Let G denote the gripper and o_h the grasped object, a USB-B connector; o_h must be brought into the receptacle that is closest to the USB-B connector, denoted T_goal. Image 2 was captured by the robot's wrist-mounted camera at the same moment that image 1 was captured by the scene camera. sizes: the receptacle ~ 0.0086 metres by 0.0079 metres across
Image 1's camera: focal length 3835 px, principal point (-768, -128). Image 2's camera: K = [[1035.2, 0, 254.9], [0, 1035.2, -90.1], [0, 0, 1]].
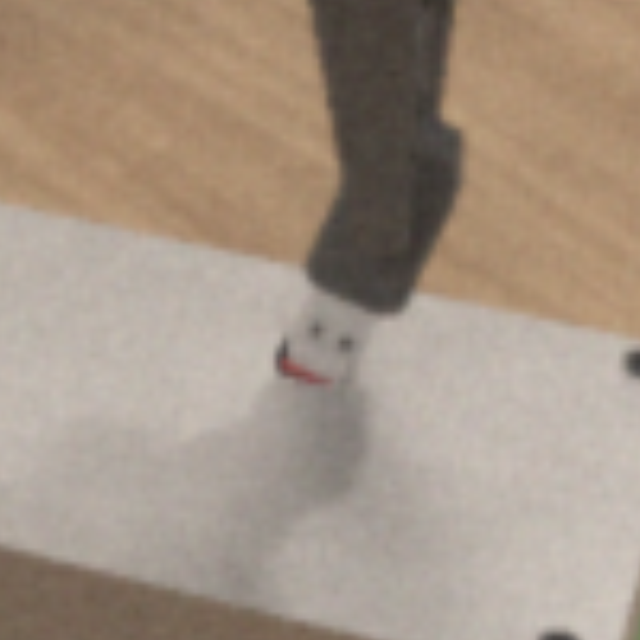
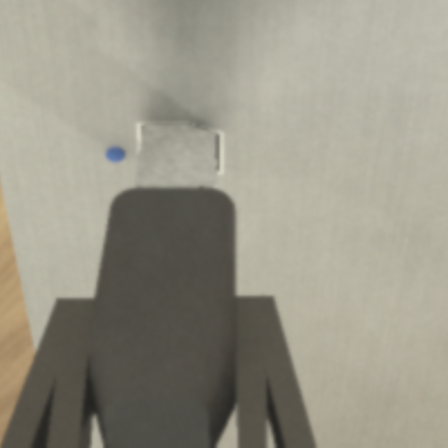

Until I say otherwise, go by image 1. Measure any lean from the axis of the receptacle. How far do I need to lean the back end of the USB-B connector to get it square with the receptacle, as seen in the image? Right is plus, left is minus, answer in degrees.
-15°

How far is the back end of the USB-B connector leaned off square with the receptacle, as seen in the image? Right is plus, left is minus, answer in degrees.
15°

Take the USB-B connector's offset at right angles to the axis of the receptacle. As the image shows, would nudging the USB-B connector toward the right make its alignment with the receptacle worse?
Yes

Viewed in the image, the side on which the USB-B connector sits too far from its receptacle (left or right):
Right

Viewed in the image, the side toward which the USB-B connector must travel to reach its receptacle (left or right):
Left

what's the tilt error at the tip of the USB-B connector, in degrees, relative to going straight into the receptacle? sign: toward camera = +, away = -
-2°
